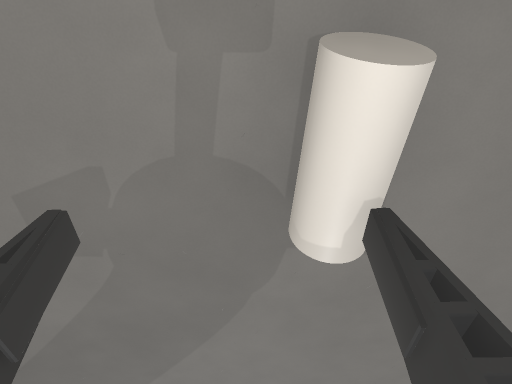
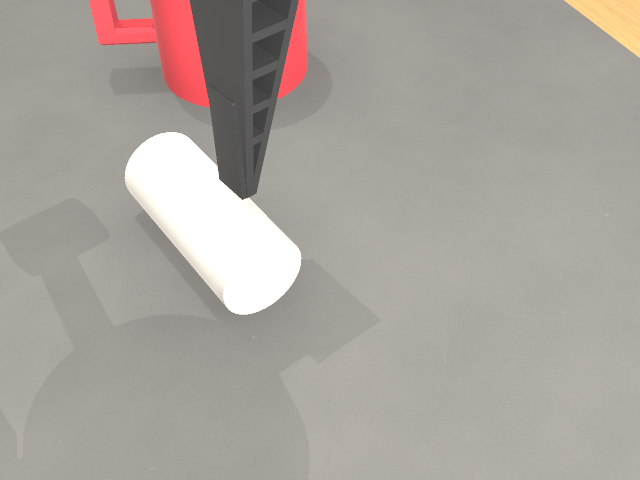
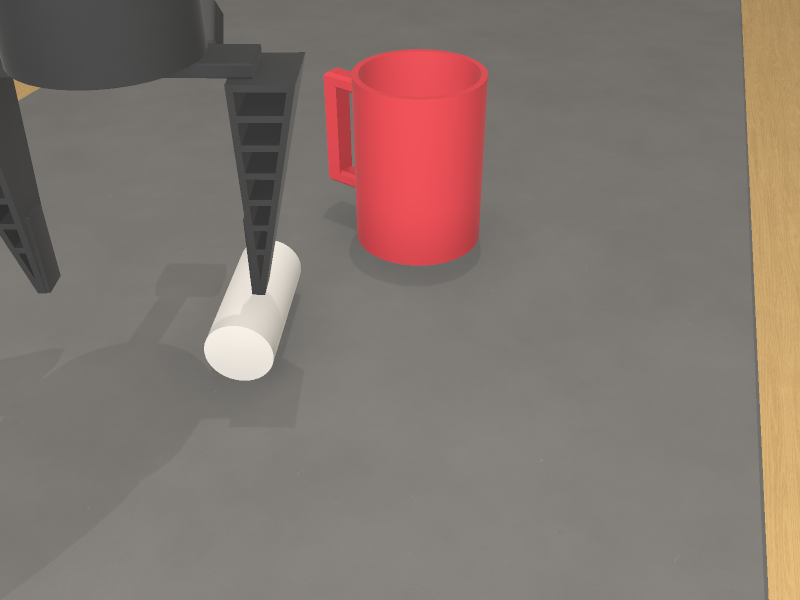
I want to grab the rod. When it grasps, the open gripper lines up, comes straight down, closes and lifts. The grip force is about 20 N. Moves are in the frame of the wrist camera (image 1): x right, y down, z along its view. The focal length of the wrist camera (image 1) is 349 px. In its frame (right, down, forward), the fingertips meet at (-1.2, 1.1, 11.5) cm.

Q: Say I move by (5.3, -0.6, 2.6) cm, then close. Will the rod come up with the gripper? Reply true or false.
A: true

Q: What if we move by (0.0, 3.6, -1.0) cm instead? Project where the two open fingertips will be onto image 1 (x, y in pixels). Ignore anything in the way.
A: (58, 348) and (375, 345)

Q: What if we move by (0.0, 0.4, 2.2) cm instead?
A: (103, 230) and (348, 228)
